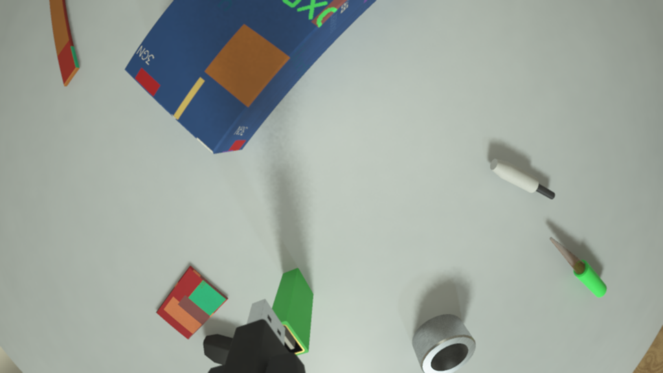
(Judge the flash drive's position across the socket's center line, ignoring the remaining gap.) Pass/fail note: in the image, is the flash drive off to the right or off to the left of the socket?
Off to the left
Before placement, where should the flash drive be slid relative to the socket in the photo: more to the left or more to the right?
It should be slid more to the right.
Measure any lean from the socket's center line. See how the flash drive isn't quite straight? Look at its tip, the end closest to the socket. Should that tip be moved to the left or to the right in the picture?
Right
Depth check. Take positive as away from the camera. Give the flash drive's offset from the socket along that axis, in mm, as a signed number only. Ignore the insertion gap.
-11.9
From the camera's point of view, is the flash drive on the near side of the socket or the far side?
The near side.
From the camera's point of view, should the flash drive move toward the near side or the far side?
Toward the far side.
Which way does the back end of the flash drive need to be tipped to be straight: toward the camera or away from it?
The back end needs to be tipped away from the camera.
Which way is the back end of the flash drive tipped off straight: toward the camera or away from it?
The back end is tipped toward the camera.
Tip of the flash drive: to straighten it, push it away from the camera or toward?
Toward
